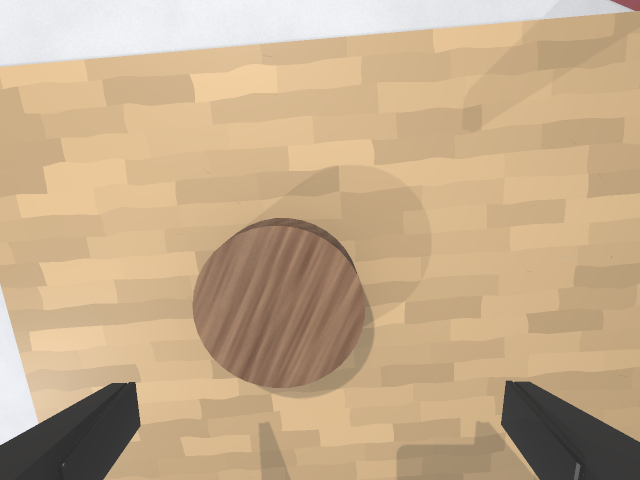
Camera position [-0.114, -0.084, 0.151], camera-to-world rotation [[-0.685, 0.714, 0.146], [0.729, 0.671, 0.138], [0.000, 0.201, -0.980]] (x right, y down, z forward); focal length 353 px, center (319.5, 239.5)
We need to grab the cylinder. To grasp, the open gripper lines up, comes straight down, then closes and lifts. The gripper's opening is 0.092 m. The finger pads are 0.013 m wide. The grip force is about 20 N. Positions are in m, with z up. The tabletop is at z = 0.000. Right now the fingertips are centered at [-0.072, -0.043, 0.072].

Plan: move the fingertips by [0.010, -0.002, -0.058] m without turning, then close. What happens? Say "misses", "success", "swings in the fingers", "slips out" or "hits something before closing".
success

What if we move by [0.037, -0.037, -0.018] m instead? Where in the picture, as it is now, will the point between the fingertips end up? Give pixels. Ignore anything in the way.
[147, 367]
